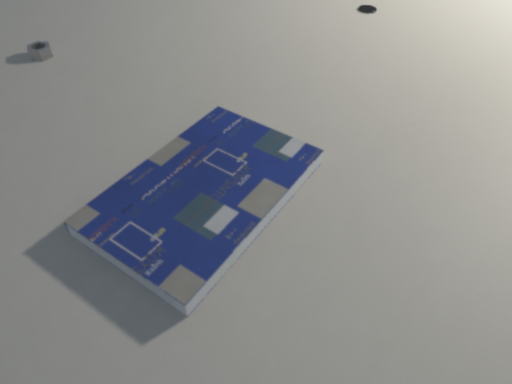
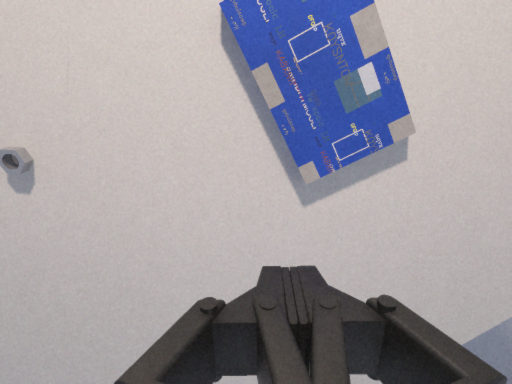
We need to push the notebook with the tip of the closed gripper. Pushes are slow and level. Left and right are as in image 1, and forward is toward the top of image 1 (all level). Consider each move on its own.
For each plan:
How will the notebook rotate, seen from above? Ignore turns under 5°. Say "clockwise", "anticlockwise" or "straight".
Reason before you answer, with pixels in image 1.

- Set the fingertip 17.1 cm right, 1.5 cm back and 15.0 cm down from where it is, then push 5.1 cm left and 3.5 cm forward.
Center of mass: (206, 189)
Path: (356, 205) to (271, 166)
Looking along the push, its line passes 4.1 cm right of the center of mass.
Pushing on the right turns it counterclockwise.
Answer: anticlockwise

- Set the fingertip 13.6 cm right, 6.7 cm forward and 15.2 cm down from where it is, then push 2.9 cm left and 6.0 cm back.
Center of mass: (206, 189)
Path: (290, 126) to (251, 181)
Looking along the push, its line passes 2.2 cm left of the center of mass.
Pushing on the left turns it clockwise.
Answer: clockwise

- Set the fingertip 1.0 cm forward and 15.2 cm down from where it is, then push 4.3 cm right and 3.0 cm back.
Center of mass: (206, 189)
Path: (88, 176) to (147, 211)
Looking along the push, its line passes 3.4 cm right of the center of mass.
Pushing on the right turns it counterclockwise.
Answer: anticlockwise

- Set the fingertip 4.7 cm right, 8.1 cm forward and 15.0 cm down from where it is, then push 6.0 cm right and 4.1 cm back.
Center of mass: (206, 189)
Path: (175, 110) to (253, 145)
Looking along the push, its line passes 5.1 cm left of the center of mass.
Pushing on the left turns it clockwise.
Answer: clockwise

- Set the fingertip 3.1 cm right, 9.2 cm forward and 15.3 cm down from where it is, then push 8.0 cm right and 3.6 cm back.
Center of mass: (206, 189)
Path: (157, 106) to (258, 135)
Looking along the push, its line passes 6.6 cm left of the center of mass.
Pushing on the left turns it clockwise.
Answer: clockwise

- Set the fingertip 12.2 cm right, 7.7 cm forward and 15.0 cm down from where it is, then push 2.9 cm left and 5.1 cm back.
Center of mass: (206, 189)
Path: (272, 115) to (232, 159)
The line of the push goes through the center of mass.
That leaves almost no lever to turn it.
Answer: straight
